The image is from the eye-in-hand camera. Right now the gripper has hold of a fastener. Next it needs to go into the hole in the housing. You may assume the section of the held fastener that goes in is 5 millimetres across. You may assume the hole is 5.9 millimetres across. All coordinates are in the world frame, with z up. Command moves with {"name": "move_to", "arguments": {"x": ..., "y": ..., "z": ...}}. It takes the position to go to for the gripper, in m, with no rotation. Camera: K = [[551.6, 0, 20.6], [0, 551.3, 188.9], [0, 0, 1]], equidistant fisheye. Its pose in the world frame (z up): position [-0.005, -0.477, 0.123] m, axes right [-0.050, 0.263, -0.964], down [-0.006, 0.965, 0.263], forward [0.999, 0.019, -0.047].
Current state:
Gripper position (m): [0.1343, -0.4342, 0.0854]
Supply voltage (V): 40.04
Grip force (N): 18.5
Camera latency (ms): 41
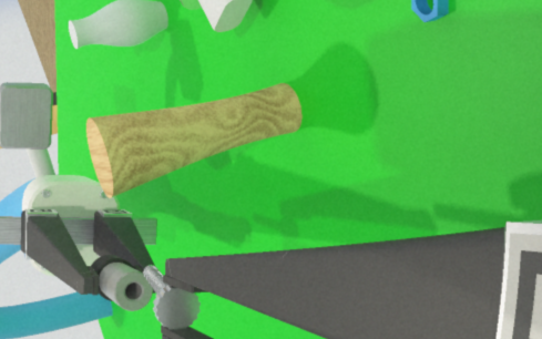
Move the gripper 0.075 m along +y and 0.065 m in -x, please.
{"name": "move_to", "arguments": {"x": 0.0693, "y": -0.3592, "z": 0.0854}}
